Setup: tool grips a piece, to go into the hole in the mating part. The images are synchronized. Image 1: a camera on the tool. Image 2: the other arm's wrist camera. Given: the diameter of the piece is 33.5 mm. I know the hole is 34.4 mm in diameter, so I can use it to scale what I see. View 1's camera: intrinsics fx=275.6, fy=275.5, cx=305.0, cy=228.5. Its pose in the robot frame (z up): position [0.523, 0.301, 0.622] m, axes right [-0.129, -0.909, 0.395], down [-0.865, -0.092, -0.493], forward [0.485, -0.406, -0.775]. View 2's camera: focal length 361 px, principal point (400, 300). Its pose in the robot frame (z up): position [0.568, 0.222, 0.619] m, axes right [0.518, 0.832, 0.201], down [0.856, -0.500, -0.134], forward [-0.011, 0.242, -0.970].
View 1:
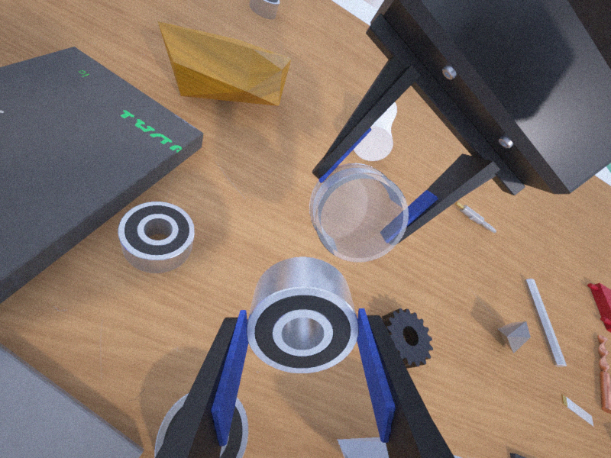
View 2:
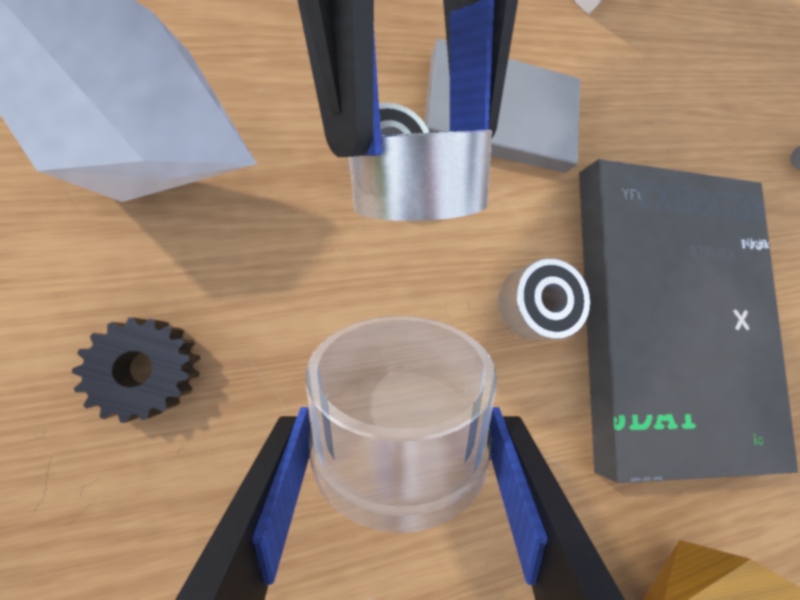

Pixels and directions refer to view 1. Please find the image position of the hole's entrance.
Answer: (362, 220)
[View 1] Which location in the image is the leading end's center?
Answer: (302, 298)
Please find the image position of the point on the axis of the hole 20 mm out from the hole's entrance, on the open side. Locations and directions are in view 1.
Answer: (374, 236)
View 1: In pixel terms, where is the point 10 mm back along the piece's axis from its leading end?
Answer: (302, 318)
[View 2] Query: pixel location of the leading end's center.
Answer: (420, 205)
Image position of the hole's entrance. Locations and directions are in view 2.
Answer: (401, 363)
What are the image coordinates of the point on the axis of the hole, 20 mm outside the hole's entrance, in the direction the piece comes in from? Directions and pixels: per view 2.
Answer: (402, 275)
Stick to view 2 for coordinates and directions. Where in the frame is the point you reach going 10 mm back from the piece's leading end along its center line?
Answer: (419, 163)
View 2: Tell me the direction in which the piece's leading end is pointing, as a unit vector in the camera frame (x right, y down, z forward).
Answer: [0.05, 0.91, 0.42]
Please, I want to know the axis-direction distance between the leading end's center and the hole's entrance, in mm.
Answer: 24.6
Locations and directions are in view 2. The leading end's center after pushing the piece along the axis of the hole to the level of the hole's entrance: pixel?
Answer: (416, 291)
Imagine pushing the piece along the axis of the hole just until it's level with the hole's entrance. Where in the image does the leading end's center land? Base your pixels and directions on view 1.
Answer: (301, 266)
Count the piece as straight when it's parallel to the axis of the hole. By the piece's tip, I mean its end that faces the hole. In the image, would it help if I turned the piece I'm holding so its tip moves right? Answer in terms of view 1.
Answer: No
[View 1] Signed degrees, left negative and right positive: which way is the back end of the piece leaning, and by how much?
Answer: -2°
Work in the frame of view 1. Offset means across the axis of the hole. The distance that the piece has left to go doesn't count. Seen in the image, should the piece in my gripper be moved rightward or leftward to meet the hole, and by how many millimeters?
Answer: Rightward, 30.2 mm
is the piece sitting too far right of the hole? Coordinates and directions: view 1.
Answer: no
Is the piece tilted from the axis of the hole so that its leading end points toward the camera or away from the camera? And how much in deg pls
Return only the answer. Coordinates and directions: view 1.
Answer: 5° toward
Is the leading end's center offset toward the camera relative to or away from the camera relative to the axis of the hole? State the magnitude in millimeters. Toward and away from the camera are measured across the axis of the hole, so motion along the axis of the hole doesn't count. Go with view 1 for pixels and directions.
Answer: 12.8 mm away
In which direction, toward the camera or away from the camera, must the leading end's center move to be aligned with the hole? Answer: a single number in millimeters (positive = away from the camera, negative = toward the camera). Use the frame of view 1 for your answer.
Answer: -12.8
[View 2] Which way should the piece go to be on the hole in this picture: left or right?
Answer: left
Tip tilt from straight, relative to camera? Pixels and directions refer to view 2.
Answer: 4° toward the camera.
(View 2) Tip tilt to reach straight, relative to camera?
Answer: 4° away from the camera.
